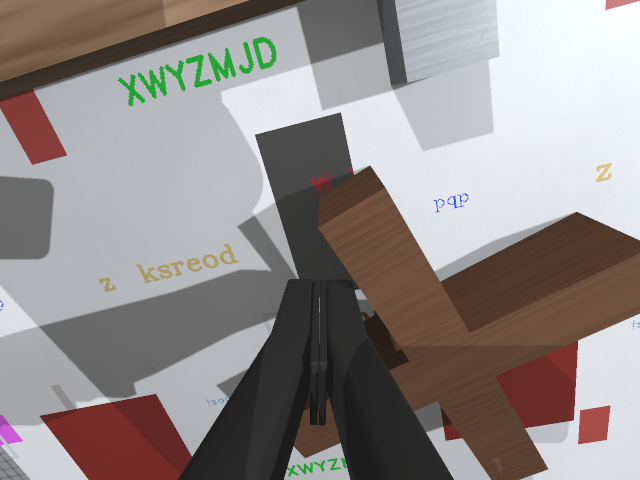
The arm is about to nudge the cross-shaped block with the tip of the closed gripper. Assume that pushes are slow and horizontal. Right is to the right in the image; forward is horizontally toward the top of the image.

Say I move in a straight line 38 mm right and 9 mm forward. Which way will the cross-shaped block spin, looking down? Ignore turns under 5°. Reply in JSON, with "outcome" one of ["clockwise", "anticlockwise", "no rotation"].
{"outcome": "clockwise"}
